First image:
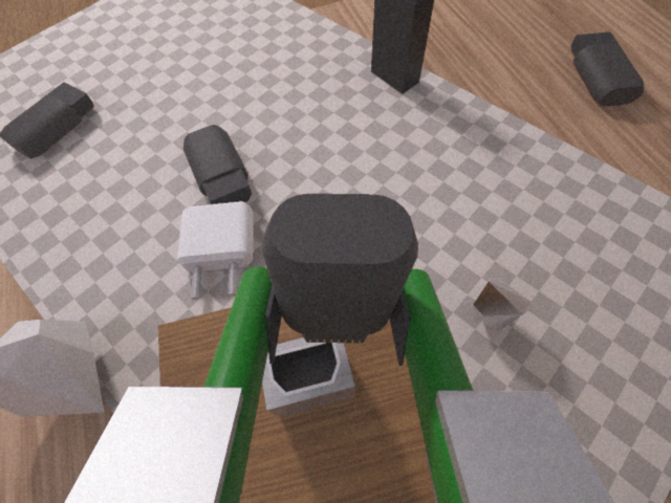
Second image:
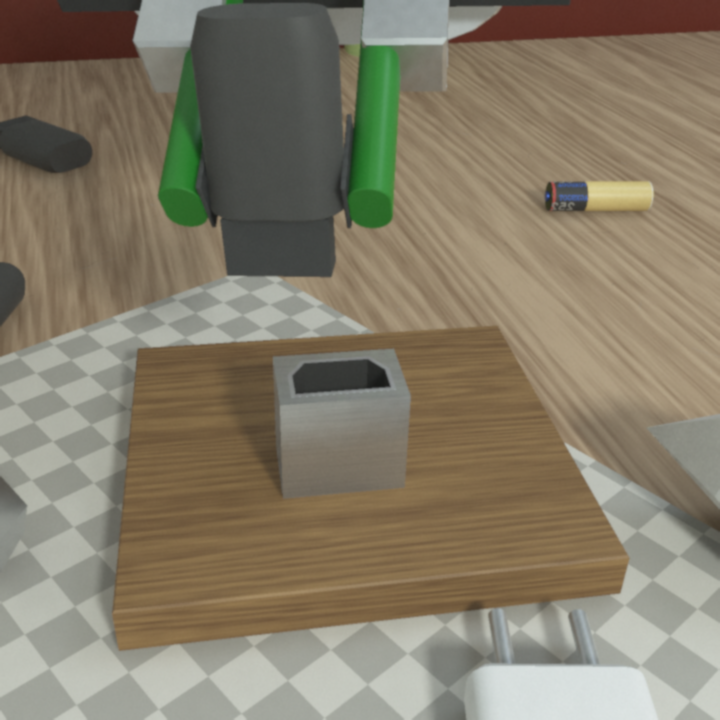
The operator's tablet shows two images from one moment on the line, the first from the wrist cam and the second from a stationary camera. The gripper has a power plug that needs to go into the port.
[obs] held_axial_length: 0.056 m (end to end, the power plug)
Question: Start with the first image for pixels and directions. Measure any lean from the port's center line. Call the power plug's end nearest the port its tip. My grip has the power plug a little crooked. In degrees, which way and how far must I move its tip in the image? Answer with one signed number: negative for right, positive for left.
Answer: -3°
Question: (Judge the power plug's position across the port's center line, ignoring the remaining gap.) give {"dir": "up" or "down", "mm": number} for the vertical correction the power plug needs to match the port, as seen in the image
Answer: {"dir": "down", "mm": 6.8}
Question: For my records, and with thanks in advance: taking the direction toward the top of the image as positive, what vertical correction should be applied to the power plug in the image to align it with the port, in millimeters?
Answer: -6.8 mm
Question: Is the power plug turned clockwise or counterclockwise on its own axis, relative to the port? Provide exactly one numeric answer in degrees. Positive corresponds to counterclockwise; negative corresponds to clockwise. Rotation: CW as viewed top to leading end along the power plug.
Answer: -14
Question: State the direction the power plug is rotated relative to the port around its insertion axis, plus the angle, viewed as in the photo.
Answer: clockwise, 14°
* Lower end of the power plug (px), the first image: [334, 320]
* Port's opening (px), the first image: [304, 367]
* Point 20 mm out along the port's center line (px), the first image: [298, 355]
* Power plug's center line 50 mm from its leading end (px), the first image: [340, 241]
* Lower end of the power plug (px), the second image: [284, 263]
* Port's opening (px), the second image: [339, 375]
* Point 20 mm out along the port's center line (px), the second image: [340, 307]
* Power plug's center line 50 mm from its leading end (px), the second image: [264, 39]
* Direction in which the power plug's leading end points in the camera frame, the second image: [0.03, 0.85, 0.53]
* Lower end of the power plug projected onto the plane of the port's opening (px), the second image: [287, 387]
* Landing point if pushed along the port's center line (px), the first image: [338, 348]
